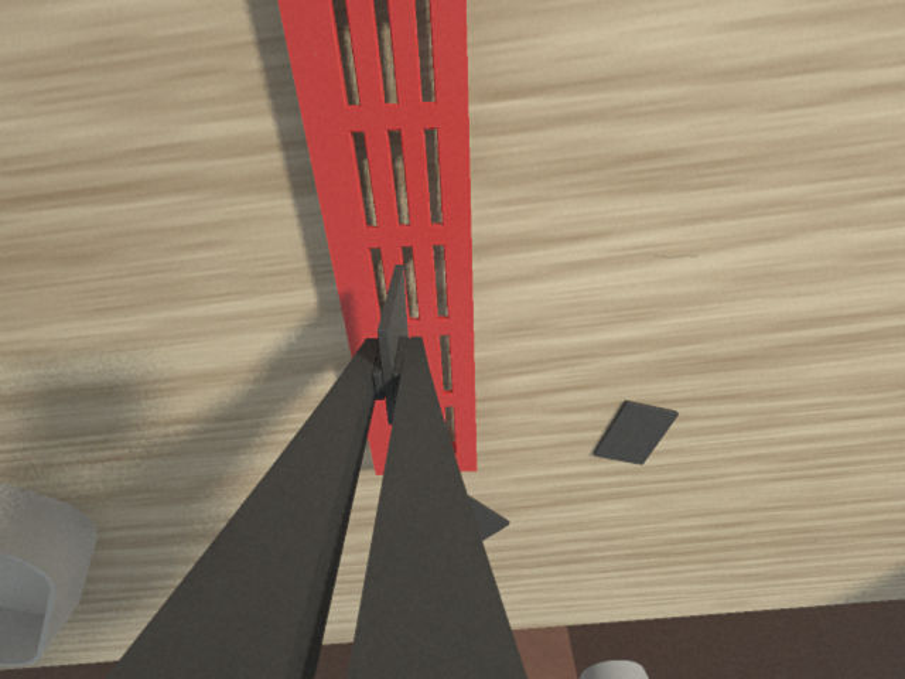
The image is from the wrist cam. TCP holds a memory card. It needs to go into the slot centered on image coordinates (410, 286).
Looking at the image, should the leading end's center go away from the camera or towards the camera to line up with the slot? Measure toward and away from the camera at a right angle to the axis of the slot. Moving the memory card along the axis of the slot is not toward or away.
Away
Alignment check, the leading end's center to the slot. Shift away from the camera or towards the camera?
Away
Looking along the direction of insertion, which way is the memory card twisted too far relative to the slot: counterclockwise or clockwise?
clockwise
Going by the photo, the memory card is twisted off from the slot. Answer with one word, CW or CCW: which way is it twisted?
CW
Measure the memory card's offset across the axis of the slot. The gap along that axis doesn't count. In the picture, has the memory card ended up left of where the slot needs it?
Yes
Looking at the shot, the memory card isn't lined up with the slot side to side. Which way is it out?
Left
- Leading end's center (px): [402, 306]
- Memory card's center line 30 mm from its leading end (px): [389, 375]
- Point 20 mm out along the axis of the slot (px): [404, 317]
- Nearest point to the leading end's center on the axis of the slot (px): [403, 320]
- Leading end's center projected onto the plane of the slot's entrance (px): [409, 274]
